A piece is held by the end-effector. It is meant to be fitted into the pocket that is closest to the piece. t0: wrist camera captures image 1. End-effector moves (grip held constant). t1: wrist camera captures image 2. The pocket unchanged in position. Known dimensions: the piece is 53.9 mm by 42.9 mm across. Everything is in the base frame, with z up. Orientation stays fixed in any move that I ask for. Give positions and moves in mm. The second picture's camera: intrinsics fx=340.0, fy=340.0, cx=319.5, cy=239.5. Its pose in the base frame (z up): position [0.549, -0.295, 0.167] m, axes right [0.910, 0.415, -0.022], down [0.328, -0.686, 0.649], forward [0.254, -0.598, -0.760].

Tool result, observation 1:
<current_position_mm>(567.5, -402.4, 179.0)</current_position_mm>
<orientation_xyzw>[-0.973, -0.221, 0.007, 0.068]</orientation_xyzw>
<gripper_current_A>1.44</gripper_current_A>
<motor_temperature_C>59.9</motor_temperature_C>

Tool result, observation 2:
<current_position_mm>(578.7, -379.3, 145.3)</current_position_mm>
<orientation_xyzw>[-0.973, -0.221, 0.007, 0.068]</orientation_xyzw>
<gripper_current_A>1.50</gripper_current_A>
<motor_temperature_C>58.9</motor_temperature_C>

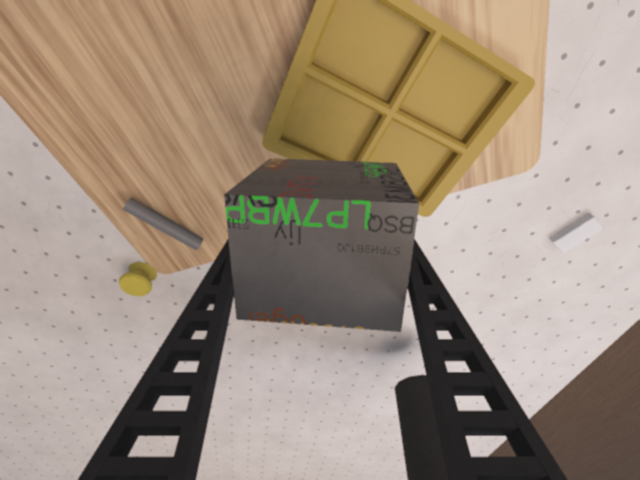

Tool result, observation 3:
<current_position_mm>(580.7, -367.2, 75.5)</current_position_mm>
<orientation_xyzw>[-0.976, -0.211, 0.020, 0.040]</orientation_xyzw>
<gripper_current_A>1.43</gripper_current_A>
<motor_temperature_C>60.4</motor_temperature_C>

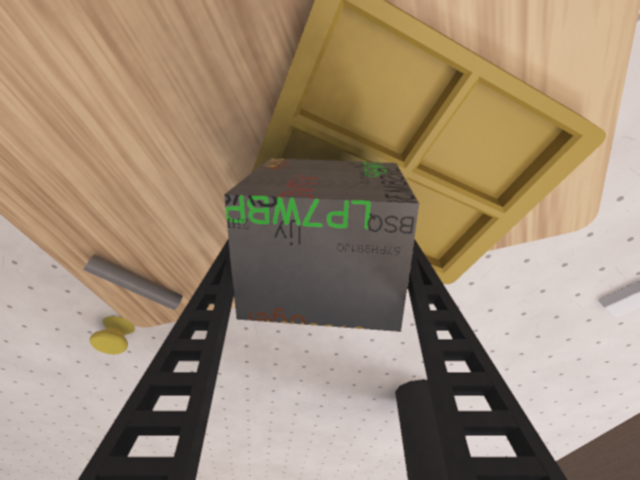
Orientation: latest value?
[-0.976, -0.211, 0.020, 0.040]

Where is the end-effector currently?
(580.7, -367.2, 75.5)

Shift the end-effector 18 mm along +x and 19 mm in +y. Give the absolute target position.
(598.7, -348.2, 75.5)

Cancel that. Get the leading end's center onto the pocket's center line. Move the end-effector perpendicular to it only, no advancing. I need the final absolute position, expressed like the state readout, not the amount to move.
(580.9, -372.3, 75.5)
